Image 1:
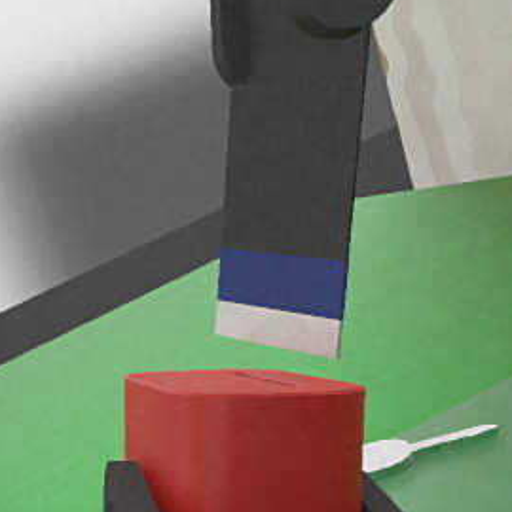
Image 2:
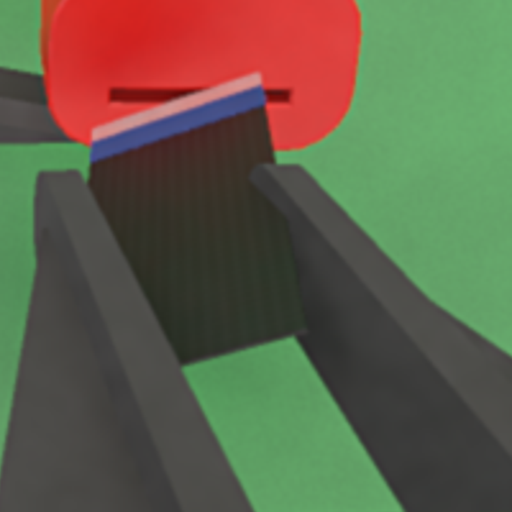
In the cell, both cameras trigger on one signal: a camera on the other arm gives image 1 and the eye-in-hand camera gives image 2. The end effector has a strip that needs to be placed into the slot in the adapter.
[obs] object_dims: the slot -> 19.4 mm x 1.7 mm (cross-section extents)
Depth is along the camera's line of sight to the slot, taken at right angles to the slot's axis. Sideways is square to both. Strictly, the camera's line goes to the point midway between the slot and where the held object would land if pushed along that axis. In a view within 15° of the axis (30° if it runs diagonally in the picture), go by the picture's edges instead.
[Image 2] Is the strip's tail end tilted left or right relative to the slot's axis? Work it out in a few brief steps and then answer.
Tip at (175, 103)
50 mm back along its center line: (180, 316)
If it were straight, that would be at (265, 319)
The difference has a component of 76.6 px left
At about 13.28 px/mm, that's 76.6 / 13.28 = 5.8 mm
Its tail end leans asin(5.8 / 50) = 7° that way, so its tip points right
=> Left
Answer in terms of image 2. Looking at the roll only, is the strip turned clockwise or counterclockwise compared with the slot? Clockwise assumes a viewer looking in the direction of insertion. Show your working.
Across its tip, its midline runs from (95, 130) to (258, 75)
Matched to the slot, that would run from (90, 99) to (262, 107)
So it's rolled about 23° counterclockwise
=> Counterclockwise
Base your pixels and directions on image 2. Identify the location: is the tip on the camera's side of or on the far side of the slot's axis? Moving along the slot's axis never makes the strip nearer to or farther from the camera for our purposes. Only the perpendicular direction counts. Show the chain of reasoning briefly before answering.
Image 2: tip at (175, 103), slot at (200, 97)
Image 1: tip at (273, 345), slot at (267, 378)
Let g be the gap along the axis, d the offset away from image 2's camera, and s the offset to the right in image 2
s ≈ -2.6 mm
In image 2 it looks -0.5 mm out along the axis: 0.36 g + 0.93 d + 0.02 s = -0.5
In image 1 it looks 3.7 mm out along the axis: 1.0 g + 0.06 d + 0.06 s = 3.7
Solving: g = 4.0 mm, d = -2.0 mm
=> Camera's side
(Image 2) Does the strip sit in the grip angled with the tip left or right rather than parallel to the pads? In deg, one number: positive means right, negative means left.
+13
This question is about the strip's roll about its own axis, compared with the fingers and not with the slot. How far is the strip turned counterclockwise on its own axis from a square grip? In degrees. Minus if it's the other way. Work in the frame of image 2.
+24
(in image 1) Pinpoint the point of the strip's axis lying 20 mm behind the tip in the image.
(288, 157)
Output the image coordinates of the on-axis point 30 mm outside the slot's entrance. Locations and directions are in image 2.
(250, 204)
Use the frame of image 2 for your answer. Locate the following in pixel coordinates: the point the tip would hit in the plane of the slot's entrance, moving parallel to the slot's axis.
(170, 91)
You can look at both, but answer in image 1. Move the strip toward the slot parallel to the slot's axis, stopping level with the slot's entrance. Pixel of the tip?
(272, 381)
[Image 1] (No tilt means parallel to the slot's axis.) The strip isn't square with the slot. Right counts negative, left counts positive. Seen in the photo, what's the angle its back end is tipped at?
-3°
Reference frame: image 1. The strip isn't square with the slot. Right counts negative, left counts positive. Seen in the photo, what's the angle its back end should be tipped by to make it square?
3°
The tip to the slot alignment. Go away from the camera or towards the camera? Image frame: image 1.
Away
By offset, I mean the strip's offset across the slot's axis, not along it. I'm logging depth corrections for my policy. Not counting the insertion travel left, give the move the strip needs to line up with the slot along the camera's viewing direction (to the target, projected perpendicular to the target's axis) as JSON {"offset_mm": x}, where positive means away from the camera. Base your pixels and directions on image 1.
{"offset_mm": 3.3}
